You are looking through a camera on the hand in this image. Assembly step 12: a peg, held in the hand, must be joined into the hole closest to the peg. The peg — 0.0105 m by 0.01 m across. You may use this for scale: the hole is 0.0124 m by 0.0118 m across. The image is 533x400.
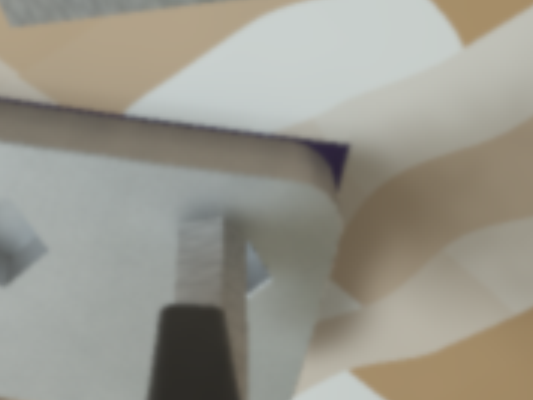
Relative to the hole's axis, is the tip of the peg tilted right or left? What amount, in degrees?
1.6° right

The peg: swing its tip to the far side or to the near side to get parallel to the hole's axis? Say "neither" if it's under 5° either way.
far side

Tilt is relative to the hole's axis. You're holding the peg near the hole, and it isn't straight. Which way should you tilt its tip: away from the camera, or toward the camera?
away

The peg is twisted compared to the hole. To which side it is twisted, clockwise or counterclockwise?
Counterclockwise

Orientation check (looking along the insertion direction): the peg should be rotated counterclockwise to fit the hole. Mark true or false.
False

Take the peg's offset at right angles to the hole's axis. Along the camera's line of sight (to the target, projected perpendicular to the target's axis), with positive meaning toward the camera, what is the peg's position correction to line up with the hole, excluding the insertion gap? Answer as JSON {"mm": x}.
{"mm": -7}

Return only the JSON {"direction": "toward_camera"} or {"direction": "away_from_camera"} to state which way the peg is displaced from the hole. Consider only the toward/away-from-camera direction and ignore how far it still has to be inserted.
{"direction": "toward_camera"}
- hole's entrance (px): (228, 274)
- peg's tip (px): (208, 241)
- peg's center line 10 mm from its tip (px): (207, 292)
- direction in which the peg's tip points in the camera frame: [0.03, -0.52, 0.85]
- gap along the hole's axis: 1 mm
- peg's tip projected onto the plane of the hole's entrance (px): (208, 237)
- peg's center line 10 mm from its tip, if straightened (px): (209, 284)
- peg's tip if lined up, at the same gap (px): (228, 277)
